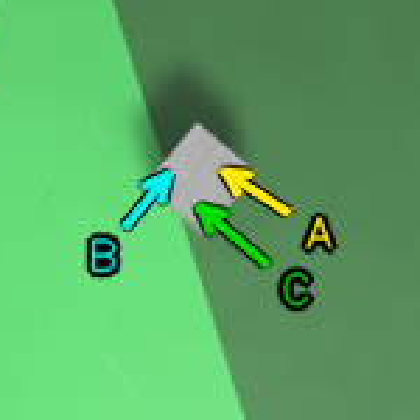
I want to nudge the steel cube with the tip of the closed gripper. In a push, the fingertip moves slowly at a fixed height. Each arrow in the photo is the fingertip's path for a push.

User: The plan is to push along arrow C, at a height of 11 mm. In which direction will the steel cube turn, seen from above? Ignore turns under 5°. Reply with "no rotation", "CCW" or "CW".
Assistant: CW
